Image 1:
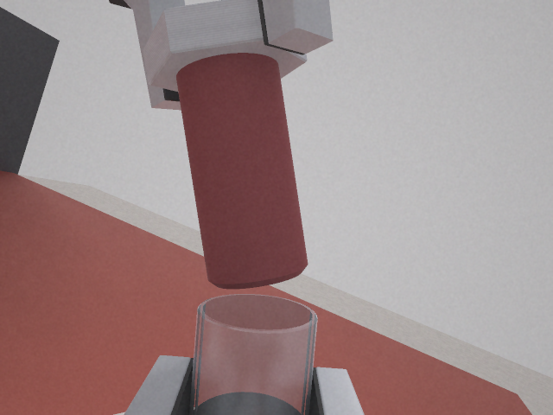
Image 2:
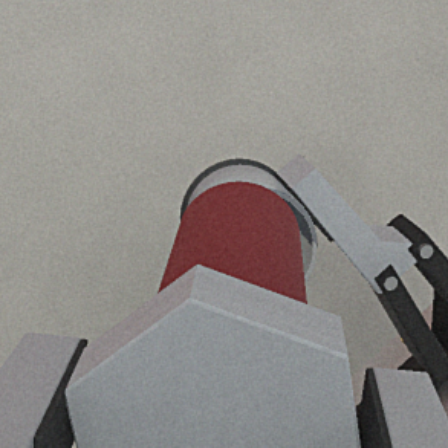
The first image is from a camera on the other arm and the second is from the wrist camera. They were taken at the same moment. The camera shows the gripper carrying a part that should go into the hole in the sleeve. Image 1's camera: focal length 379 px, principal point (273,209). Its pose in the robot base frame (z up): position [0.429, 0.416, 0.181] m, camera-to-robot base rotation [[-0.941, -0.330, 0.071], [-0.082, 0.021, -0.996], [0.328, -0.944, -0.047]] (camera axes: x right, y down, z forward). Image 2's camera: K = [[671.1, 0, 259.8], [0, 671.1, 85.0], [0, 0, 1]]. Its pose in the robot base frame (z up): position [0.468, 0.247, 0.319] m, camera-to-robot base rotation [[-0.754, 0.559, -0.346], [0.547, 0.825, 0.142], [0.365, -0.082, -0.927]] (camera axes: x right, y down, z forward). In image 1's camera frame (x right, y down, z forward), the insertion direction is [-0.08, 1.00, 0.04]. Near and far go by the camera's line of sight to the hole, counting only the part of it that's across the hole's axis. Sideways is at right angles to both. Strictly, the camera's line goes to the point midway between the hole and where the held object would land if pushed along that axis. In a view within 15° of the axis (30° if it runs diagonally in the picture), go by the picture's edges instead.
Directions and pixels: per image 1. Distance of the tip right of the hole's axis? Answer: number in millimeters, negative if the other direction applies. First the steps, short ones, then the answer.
Tip at (259,276), hole at (257,309)
Gap along the axis ≈ 7.6 mm
Pushed straight in, it lands at (257,301)
Its miss has a component of 1.5 px left
Scale that way ≈ 3.37 px/mm
Offset = 1.5 / 3.37 = 0.4 mm
Final answer: -0.4
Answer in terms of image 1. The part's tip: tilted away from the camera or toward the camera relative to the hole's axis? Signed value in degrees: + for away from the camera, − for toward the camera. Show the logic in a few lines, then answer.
If it were straight, the part would be seen about 78° from end-on
It's seen about 79° from end-on
Its tail end leans 79 - 78 = 1° away from the camera, so its tip points toward the camera
Final answer: -1
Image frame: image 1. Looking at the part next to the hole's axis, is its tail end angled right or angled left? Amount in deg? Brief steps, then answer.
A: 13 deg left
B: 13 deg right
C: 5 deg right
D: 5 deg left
Tip at (259,276)
50 mm back along its center line: (234,114)
If it were straight, that would be at (272,113)
The difference has a component of 38.2 px left
At about 3.31 px/mm, that's 38.2 / 3.31 = 11.5 mm
Its tail end leans asin(11.5 / 50) = 13° that way, so its tip points right
Final answer: A
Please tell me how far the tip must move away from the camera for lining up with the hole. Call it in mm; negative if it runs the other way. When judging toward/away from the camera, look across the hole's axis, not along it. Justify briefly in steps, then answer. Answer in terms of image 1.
Image 1: tip at (259,276), hole at (257,309)
Image 2: tip at (239,236), hole at (256,250)
Let g be the gap along the axis, d the offset away from image 1's camera, and s the offset to the right in image 1
s ≈ -0.4 mm
In image 1 it looks 9.8 mm out along the axis: 0.96 g + 0.3 d = 9.8
In image 2 it looks -5.3 mm out along the axis: 0.35 g - 0.92 d - 0.19 s = -5.3
Solving: g = 7.5 mm, d = 8.7 mm
Final answer: -8.7
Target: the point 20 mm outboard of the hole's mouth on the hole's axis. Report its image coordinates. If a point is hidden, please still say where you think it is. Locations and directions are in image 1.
(263,240)
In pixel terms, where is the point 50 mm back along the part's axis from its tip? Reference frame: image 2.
(227,352)
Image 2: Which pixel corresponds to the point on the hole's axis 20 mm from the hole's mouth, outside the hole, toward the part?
(270,276)
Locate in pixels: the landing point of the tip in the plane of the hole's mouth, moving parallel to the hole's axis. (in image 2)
(235,227)
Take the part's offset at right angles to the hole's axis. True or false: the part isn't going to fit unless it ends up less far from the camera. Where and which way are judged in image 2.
False
